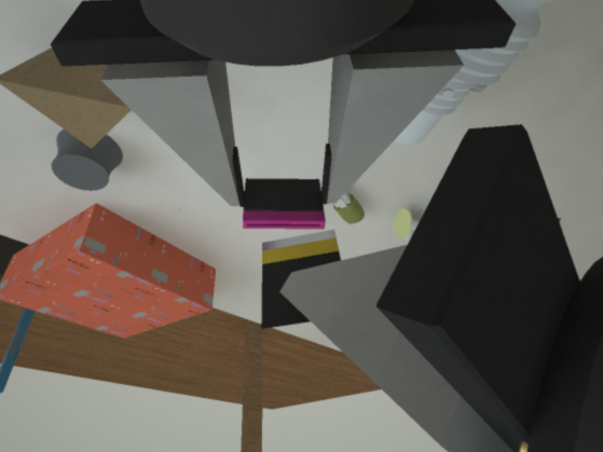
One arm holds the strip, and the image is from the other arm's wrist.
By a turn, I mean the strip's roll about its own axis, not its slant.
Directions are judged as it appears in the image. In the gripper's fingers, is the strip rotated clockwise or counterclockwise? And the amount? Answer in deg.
Clockwise, 23°
